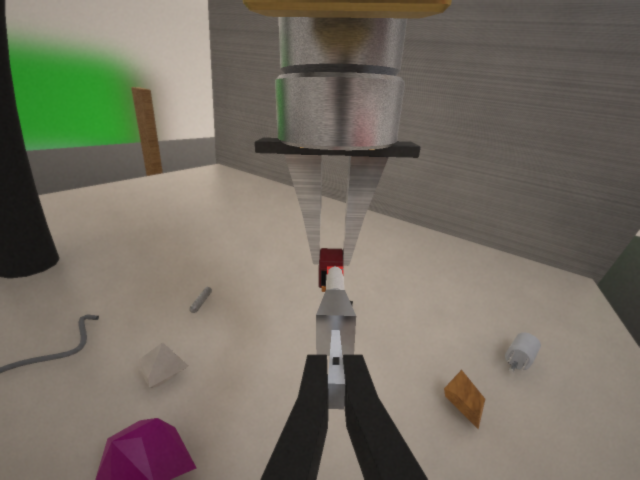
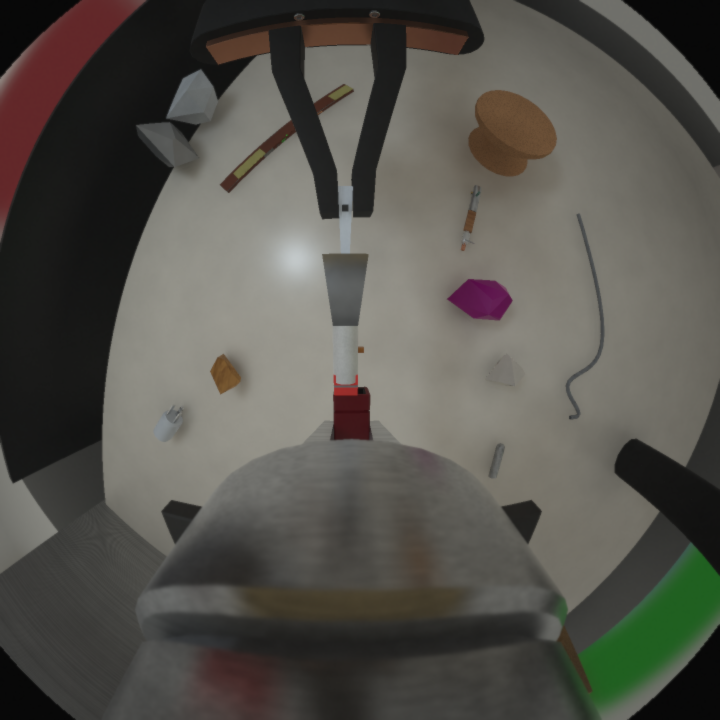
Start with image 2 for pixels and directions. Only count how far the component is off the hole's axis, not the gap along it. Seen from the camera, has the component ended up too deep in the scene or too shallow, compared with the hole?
Too shallow
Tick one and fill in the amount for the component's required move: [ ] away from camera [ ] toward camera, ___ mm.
Away from camera, 4.8 mm
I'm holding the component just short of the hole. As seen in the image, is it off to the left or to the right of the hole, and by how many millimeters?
To the left, 2.4 mm
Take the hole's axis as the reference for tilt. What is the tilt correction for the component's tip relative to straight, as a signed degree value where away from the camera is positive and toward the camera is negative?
-7°
